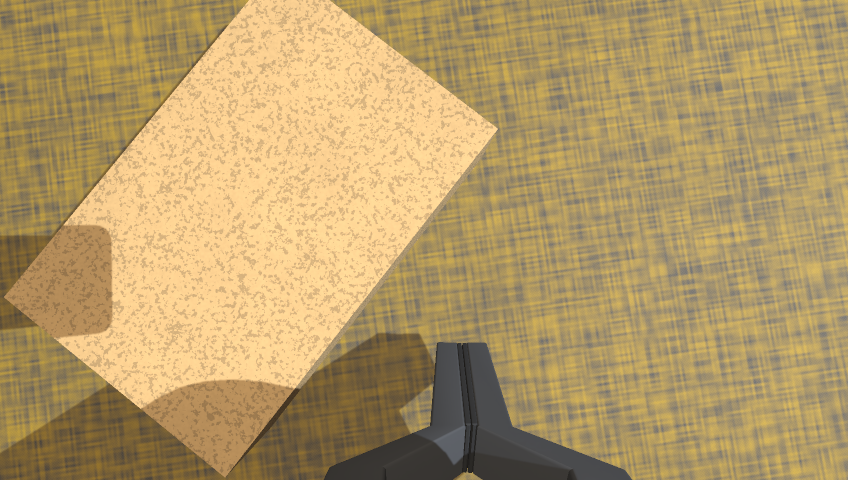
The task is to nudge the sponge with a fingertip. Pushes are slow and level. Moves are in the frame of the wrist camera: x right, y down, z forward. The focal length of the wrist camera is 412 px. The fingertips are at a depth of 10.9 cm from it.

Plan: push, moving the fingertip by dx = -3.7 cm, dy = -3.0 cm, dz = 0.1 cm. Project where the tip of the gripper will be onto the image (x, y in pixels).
(322, 252)

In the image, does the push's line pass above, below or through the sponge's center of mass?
Through it

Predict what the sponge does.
It slides along with almost no turn.
